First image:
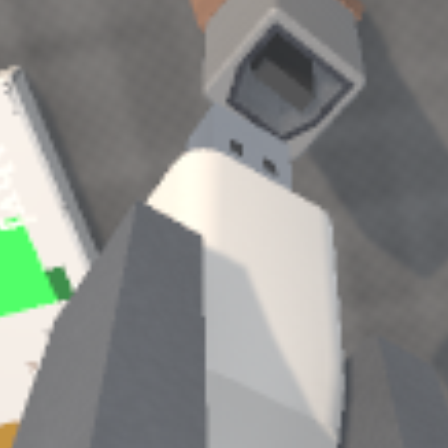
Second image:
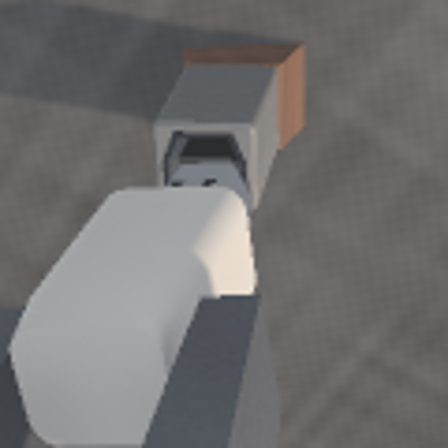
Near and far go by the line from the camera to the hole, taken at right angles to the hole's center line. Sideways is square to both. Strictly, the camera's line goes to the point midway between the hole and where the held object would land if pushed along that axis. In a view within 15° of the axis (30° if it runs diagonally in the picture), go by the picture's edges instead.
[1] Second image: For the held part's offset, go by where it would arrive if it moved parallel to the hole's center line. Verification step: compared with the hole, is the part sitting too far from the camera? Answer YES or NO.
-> NO
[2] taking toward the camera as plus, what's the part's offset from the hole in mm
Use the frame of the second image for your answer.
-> +5 mm
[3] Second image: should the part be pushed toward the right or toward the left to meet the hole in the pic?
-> toward the left
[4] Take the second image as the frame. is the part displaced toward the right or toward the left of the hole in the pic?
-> toward the right
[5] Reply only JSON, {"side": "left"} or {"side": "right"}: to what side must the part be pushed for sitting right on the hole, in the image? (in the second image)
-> {"side": "left"}
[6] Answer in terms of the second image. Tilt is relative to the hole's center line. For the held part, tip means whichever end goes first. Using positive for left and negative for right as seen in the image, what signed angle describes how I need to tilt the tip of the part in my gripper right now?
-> 5°
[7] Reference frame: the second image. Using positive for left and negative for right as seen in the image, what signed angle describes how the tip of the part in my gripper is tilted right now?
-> -5°
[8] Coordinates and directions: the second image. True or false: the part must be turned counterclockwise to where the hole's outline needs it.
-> False
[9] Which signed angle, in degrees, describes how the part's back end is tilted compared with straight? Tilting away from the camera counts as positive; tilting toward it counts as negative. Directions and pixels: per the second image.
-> -3°
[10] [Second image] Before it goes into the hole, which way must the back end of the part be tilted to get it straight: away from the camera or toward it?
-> The back end must be tilted 3° away from the camera.
